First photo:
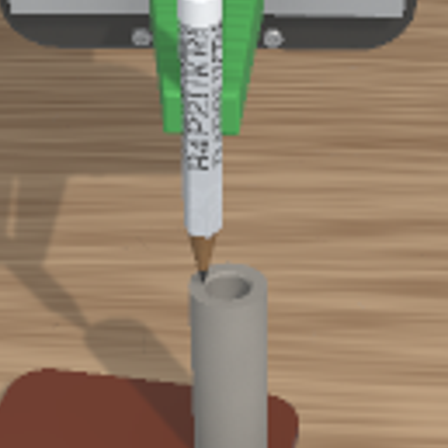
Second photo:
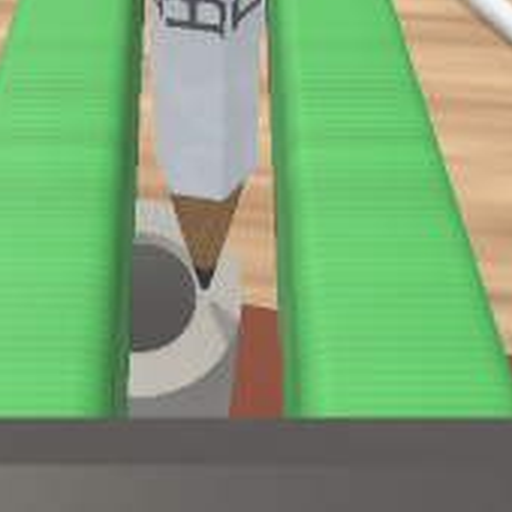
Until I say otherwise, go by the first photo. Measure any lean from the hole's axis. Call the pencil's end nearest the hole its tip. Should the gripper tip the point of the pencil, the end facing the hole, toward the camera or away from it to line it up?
Toward the camera
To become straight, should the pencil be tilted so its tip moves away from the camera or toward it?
It should be tilted so its tip moves toward the camera.
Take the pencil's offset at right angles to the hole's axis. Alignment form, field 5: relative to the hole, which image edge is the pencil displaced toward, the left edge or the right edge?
Left edge
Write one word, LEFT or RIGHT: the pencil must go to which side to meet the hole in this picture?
RIGHT
